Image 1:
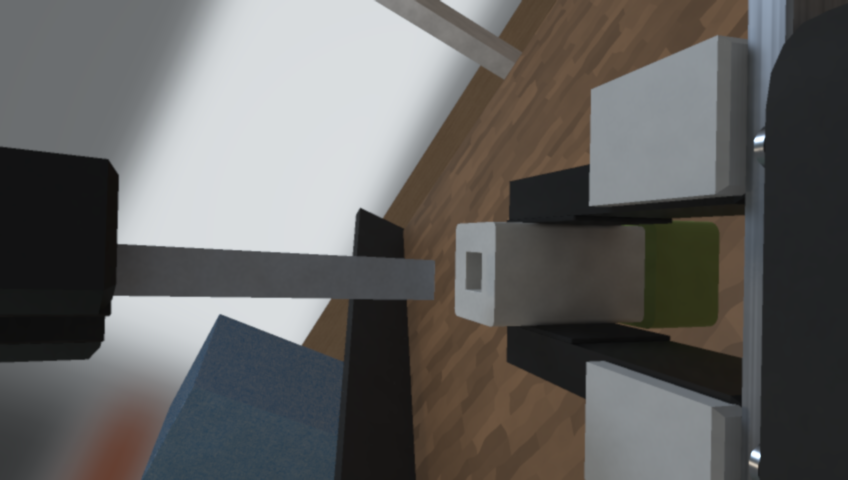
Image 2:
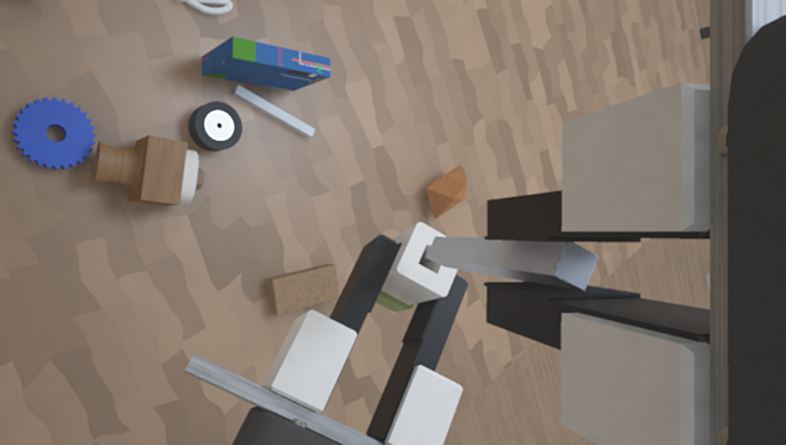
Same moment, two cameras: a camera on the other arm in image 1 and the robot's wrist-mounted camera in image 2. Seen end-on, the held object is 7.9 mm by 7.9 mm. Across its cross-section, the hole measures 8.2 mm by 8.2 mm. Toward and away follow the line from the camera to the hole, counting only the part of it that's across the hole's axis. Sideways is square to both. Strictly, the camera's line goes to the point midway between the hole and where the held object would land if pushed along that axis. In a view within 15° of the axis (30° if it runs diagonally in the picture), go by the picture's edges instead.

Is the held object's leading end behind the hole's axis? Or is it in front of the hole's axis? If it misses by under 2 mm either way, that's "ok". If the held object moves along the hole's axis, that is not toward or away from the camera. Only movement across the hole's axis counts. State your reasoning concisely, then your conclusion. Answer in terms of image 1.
Image 1: tip at (424, 279), hole at (473, 271)
Image 2: tip at (439, 251), hole at (432, 259)
Let g be the gap along the axis, d the offset away from image 1's camera, and s the offset downward in image 1
s ≈ 1.7 mm
In image 1 it looks 10.0 mm out along the axis: 0.92 g + 0.4 d = 10.0
In image 2 it looks -1.2 mm across the axis (down is positive): -0.69 d - 0.72 s = -1.2
Solving: g = 10.9 mm, d = 0.0 mm
So: ok
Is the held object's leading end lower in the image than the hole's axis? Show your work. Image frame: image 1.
Tip at (424, 279), hole at (473, 271)
Gap along the axis ≈ 10.9 mm
Pushed straight in, it lands at (473, 279)
Its miss has a component of 7.9 px toward the bottom of the picture
Scale that way ≈ 4.74 px/mm
Offset = 7.9 / 4.74 = 1.7 mm
So: yes
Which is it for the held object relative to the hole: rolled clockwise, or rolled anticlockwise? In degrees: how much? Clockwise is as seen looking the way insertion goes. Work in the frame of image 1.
anticlockwise, 3°
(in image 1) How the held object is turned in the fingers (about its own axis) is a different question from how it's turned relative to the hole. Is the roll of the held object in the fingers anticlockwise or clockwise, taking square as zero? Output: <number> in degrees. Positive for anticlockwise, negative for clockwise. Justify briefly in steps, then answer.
Across its tip, its midline runs from (424, 299) to (425, 260)
Square in the fingers, that would run from (428, 297) to (421, 262)
So it's rolled about 25° clockwise
So: -25
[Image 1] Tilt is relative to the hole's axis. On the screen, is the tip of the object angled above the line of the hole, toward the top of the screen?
No
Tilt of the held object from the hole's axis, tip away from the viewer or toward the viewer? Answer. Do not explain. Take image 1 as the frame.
away
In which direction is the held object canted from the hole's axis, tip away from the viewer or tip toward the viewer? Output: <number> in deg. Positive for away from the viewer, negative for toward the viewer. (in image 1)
12
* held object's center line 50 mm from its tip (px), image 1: (162, 271)
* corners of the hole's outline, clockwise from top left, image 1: (466, 252), (481, 253), (481, 292), (465, 289)
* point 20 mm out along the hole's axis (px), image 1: (382, 271)
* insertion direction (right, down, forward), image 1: [0.95, 0.02, 0.32]
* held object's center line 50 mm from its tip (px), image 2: (506, 258)
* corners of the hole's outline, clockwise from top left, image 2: (426, 243), (445, 254), (437, 274), (418, 263)
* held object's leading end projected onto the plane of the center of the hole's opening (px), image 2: (428, 257)
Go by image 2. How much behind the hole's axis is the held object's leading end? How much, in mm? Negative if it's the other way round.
-1.2
